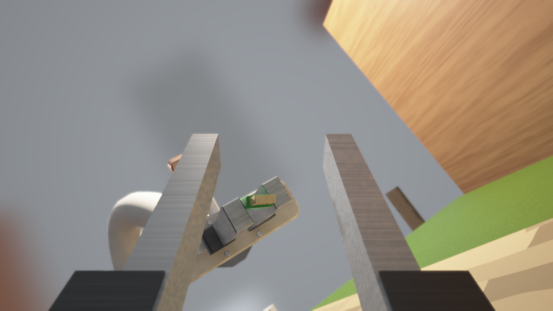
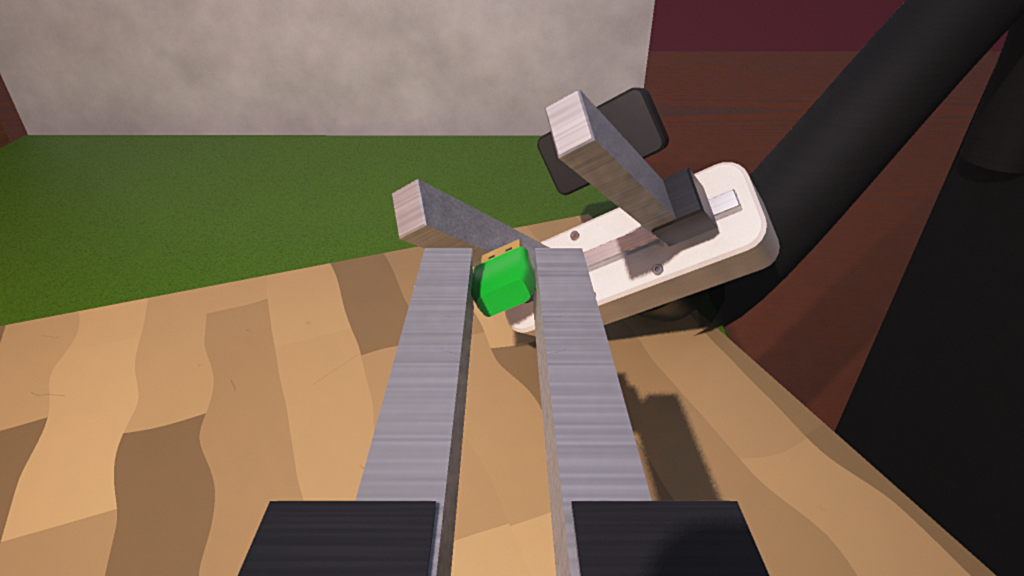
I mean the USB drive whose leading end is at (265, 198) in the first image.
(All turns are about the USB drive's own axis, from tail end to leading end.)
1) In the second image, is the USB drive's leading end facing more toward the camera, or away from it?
Away
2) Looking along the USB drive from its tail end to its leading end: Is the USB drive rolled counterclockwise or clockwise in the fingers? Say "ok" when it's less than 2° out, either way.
Counterclockwise
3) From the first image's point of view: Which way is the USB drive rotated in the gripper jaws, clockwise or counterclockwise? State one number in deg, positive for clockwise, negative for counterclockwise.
25.0
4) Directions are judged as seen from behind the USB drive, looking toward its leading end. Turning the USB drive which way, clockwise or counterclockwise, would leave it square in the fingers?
Clockwise
